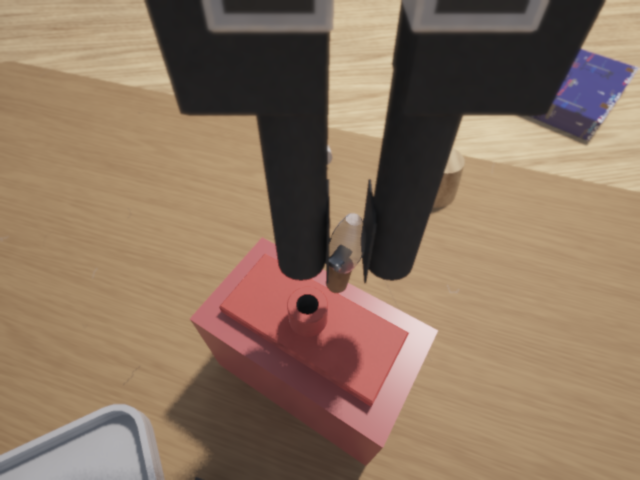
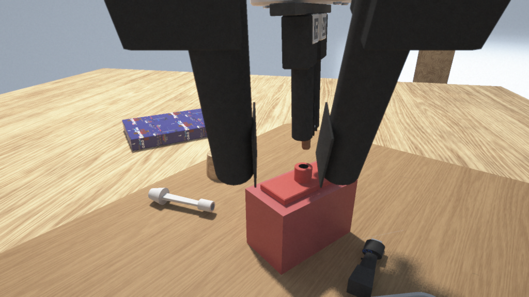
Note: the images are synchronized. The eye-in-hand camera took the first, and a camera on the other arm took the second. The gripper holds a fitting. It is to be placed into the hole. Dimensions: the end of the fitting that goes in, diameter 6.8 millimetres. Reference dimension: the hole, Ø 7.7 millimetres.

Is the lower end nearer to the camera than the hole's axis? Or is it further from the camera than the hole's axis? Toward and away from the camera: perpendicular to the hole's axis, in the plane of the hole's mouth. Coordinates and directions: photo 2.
Further
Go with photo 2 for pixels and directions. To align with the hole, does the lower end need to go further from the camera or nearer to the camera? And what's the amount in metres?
0.0090 m nearer
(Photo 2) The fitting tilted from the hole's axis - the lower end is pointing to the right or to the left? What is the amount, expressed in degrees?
2° right
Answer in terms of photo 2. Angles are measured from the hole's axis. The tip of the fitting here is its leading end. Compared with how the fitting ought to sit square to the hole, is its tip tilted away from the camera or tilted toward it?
Toward it
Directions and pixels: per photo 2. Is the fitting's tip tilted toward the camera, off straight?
Yes.
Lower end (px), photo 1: (335, 286)
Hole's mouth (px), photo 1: (307, 304)
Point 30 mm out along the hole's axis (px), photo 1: (304, 253)
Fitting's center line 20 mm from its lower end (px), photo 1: (346, 246)
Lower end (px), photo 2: (306, 148)
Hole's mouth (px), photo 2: (303, 166)
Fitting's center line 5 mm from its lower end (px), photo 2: (306, 142)
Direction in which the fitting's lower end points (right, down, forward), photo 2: [0.02, 0.96, 0.29]
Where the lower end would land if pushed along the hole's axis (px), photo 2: (305, 161)
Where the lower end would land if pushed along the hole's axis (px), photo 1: (334, 301)
